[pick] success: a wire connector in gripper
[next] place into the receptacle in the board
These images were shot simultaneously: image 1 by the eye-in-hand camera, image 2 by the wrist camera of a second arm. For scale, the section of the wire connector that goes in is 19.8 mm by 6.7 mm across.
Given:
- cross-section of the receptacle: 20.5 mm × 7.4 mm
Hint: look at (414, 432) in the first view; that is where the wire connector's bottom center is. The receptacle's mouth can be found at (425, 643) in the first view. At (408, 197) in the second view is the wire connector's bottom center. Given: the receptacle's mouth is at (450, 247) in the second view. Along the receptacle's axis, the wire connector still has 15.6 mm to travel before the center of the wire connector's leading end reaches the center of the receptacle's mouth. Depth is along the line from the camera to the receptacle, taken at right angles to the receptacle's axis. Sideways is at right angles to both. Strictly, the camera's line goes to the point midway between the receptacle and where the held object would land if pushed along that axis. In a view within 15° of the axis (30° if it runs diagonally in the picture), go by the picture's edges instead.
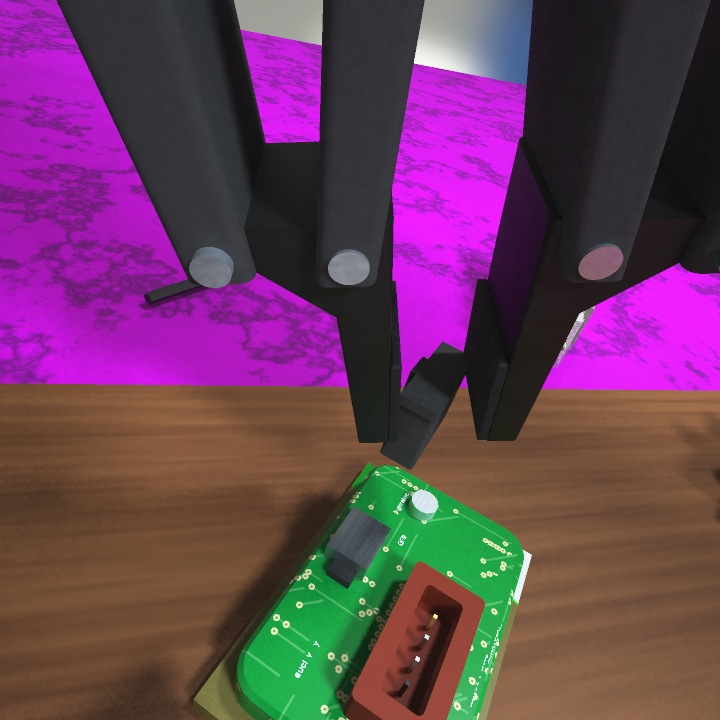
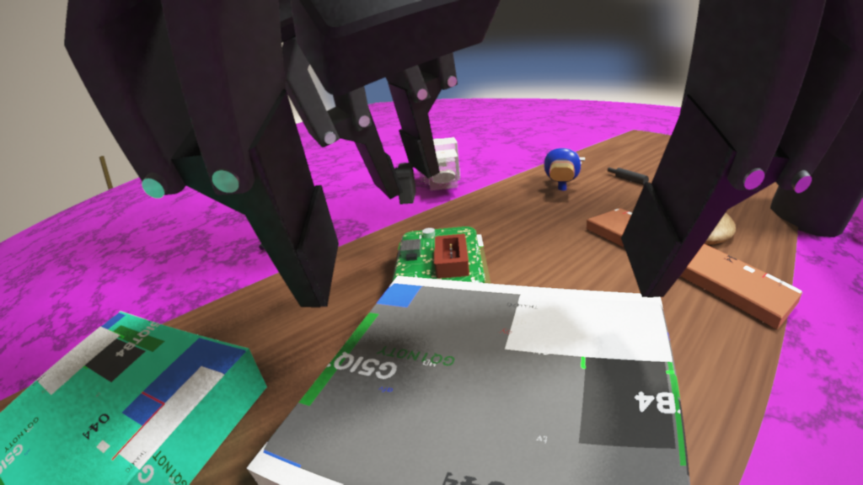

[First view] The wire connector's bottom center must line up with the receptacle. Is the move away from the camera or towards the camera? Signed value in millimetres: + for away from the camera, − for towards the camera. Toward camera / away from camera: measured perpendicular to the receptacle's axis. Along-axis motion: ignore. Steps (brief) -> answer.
The first view: bottom at (414, 432), receptacle at (425, 643)
The second view: bottom at (408, 197), receptacle at (450, 247)
Let g be the gap along the axis, d the offset away from the first view's camera, and s the offset to the right in the first view
s ≈ -18.5 mm
In the first view it looks 28.0 mm out along the axis: 0.5 g + 0.85 d + 0.16 s = 28.0
In the second view it looks 26.2 mm out along the axis: 0.9 g + 0.44 d - 0.01 s = 26.2
Solving: g = 15.6 mm, d = 27.3 mm
So: -27.3
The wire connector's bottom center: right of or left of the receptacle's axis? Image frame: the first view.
Left
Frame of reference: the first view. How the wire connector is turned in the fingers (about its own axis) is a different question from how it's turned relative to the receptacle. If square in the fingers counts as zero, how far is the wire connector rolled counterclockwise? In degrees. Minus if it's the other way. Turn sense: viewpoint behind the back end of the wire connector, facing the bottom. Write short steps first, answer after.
Across its bottom, its midline runs from (399, 424) to (429, 441)
Square in the fingers, that would run from (398, 429) to (430, 435)
So it's rolled about 28° clockwise
So: -28
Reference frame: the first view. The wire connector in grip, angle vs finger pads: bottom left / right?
Left
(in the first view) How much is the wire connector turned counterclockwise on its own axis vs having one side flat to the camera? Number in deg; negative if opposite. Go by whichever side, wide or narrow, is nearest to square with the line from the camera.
-7
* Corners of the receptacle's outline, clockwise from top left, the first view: (427, 582), (464, 605), (421, 718), (378, 688)
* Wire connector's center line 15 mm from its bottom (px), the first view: (440, 375)
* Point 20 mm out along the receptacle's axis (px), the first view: (467, 582)
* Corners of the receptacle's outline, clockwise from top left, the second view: (442, 238), (458, 237), (460, 257), (442, 259)
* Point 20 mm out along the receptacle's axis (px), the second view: (446, 204)
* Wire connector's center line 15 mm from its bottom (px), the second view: (404, 167)
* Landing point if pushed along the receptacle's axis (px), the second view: (412, 227)
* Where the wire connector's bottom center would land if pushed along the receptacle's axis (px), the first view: (393, 482)
